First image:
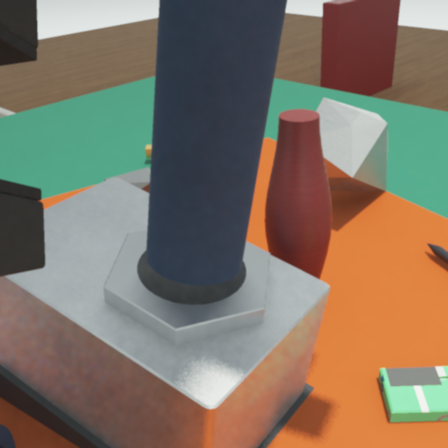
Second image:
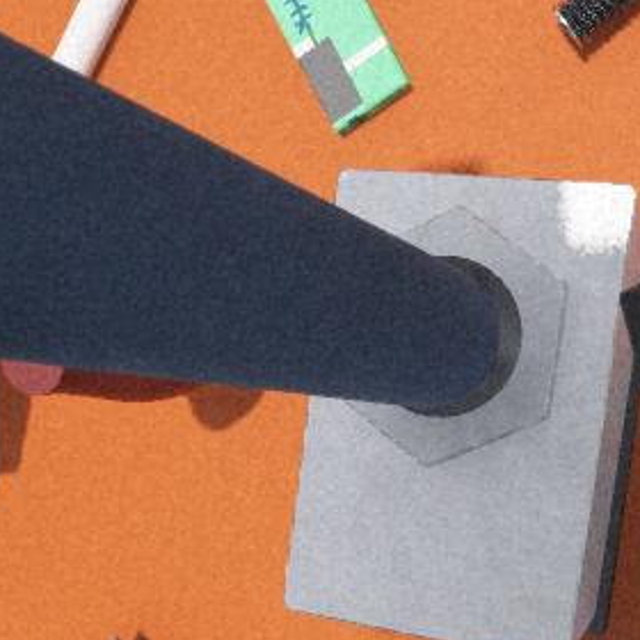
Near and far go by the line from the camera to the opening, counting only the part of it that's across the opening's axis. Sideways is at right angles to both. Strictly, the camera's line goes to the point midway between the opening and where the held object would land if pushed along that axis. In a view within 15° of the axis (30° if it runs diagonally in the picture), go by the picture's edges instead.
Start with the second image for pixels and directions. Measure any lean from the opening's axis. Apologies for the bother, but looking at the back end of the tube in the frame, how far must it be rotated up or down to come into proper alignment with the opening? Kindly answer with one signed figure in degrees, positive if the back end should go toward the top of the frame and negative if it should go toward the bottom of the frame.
+3°
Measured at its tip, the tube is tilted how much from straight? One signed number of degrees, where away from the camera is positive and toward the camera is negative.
-6°
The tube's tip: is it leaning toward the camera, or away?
toward
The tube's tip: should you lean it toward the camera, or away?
away
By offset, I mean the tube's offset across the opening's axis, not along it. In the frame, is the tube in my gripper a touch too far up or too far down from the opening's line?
down
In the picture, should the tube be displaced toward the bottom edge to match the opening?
No
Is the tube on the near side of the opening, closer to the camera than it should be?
No
